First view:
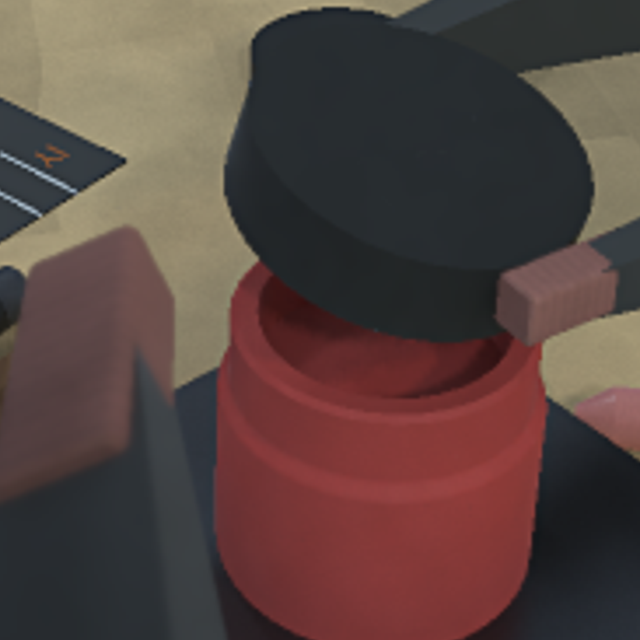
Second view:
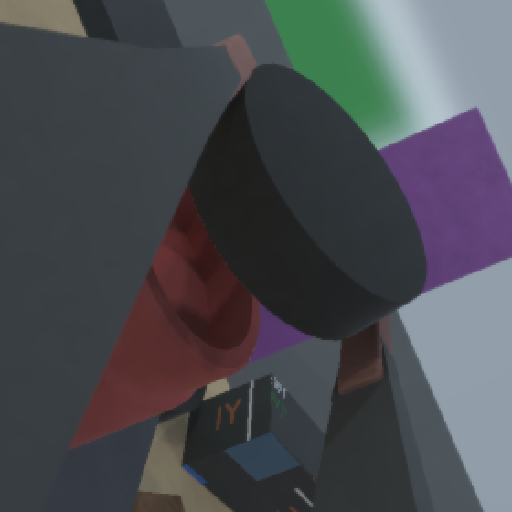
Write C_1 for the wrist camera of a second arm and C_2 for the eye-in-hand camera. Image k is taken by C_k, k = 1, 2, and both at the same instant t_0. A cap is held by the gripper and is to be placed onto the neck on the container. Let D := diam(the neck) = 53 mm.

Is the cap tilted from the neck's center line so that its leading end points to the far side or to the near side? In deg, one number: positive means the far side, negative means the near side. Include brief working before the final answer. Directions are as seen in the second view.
If it were straight, the cap would be seen about 73° from end-on
It's seen about 62° from end-on
Its back end leans 73 - 62 = 11° to the near side, so its leading end points to the far side
Answer: 11
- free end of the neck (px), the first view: [385, 312]
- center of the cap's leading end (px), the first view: [392, 210]
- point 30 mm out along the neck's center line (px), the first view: [395, 164]
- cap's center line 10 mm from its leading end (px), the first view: [410, 165]
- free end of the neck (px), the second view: [202, 252]
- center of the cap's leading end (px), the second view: [287, 215]
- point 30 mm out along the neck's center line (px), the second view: [324, 199]
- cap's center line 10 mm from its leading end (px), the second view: [322, 191]
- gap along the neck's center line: 21.0 mm
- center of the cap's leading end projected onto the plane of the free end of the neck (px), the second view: [202, 252]
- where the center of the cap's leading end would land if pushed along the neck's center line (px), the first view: [385, 312]
